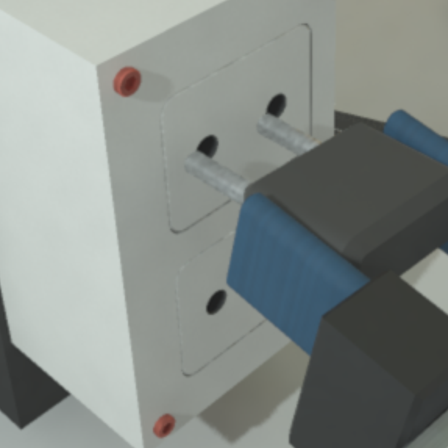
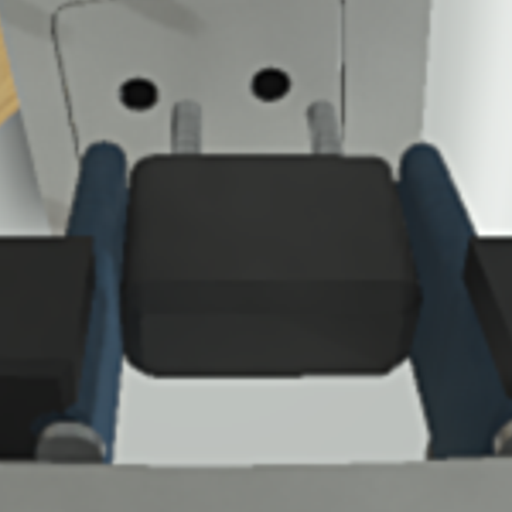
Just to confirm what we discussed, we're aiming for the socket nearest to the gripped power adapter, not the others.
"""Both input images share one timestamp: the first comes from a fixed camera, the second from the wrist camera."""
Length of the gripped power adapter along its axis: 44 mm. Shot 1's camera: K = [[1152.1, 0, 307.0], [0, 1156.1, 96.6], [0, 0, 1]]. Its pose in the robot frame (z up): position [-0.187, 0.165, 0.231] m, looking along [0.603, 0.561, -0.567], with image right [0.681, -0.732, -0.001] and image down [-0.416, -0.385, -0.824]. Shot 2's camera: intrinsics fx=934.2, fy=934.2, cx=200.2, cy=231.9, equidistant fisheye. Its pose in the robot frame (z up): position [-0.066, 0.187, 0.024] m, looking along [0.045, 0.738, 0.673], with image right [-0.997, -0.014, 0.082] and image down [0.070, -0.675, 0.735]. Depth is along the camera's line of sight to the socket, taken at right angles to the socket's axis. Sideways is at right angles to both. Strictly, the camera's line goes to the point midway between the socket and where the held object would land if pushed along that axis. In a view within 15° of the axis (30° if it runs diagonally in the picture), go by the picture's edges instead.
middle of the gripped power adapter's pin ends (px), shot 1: (228, 141)
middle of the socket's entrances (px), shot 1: (242, 127)
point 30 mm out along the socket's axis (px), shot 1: (358, 194)
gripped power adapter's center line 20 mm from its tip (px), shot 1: (306, 186)
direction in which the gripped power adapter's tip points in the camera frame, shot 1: [-0.74, -0.38, 0.55]
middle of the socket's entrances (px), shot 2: (204, 89)
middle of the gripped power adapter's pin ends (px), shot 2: (254, 110)
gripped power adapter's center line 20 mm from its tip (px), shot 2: (261, 202)
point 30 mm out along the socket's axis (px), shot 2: (208, 230)
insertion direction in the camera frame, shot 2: [-0.01, -0.67, 0.74]
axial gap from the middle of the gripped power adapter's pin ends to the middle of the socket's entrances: 3.2 mm
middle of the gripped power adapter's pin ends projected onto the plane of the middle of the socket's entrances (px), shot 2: (252, 97)
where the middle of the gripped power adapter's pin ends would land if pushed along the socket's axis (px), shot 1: (216, 134)
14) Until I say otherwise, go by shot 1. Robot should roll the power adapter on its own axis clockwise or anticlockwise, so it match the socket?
anticlockwise
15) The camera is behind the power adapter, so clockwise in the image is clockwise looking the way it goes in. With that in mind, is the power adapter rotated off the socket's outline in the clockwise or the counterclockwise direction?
It's rotated off in the clockwise direction.
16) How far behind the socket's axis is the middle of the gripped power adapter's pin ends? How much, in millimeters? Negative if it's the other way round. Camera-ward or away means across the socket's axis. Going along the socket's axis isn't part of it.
-6.2
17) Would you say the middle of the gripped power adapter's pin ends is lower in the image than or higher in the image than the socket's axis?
lower
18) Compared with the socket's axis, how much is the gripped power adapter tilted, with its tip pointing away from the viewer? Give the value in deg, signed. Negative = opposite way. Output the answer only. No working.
-1
